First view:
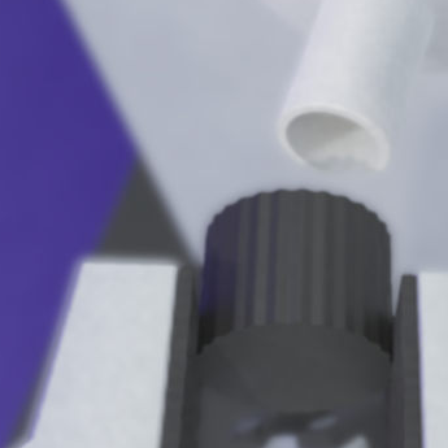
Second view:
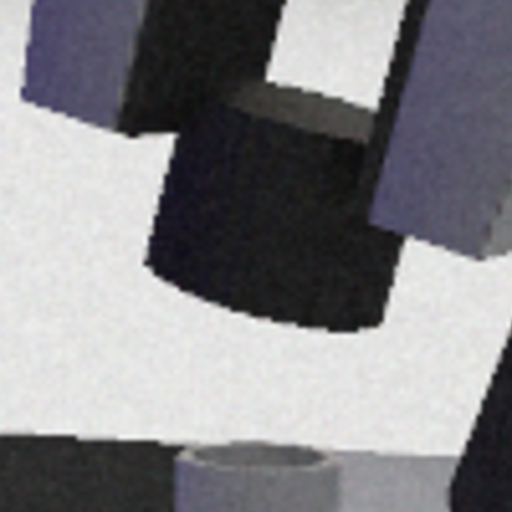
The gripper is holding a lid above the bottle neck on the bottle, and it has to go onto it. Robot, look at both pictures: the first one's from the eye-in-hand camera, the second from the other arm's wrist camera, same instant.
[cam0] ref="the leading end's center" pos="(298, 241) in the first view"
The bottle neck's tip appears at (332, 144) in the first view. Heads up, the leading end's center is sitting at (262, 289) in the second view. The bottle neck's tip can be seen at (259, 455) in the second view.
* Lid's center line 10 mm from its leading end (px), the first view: (295, 341)
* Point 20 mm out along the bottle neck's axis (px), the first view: (269, 324)
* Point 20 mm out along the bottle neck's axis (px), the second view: (263, 162)
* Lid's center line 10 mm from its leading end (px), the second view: (300, 149)
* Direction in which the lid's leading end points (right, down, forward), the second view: [-0.23, 0.95, 0.22]
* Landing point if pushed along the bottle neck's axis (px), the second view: (260, 455)
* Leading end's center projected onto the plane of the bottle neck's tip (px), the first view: (332, 143)
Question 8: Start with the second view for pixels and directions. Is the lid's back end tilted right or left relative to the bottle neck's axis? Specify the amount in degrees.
14° right
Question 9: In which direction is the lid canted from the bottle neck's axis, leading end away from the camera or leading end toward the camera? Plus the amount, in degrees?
7° away
